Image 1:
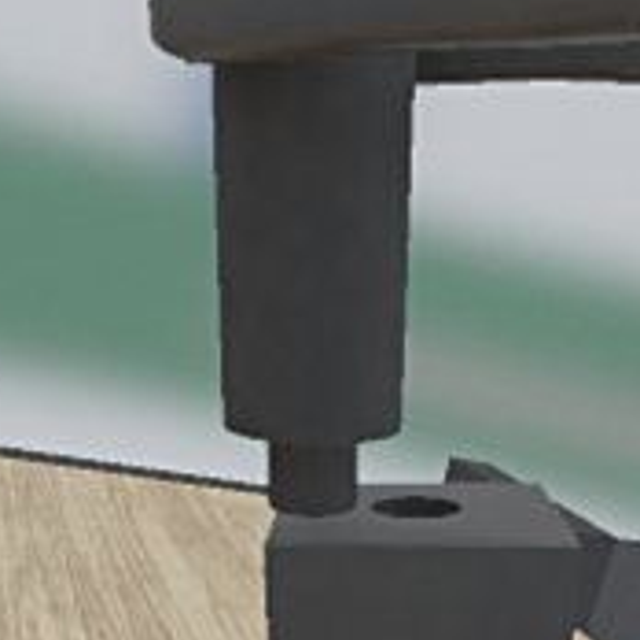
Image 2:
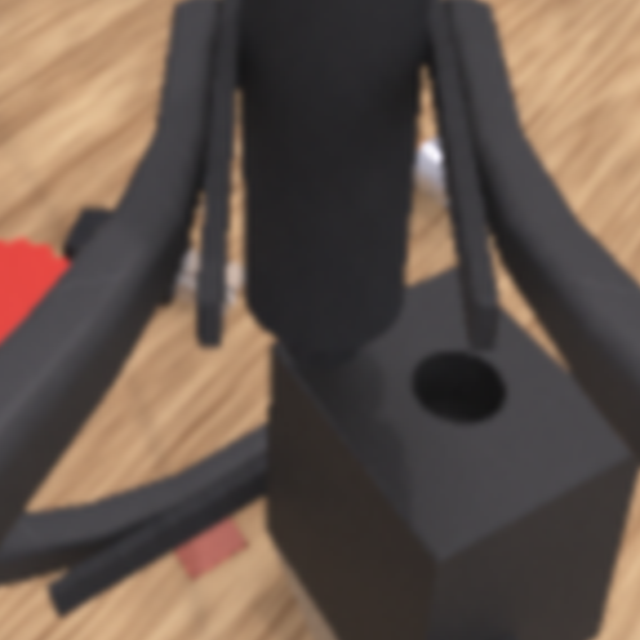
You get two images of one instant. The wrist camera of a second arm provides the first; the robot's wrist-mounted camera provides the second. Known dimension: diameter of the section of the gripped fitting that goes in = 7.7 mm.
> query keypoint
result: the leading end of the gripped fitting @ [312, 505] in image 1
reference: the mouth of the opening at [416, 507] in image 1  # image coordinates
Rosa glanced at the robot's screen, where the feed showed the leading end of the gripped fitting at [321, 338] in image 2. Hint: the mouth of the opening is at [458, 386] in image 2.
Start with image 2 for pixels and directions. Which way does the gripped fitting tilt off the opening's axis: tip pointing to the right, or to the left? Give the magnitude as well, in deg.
Right, 0.3°
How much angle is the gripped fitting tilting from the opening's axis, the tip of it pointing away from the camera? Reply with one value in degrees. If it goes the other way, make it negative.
+2.7
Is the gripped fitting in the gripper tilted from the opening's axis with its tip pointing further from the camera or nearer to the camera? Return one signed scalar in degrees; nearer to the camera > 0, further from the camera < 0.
-2.7
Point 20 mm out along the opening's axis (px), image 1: [419, 278]
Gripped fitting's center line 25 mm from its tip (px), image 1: [313, 176]
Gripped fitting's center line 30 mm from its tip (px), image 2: [331, 82]
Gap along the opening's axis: 2.4 mm
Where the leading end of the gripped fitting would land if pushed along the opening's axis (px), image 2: [320, 357]
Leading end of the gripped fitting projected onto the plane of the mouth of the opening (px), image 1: [313, 532]
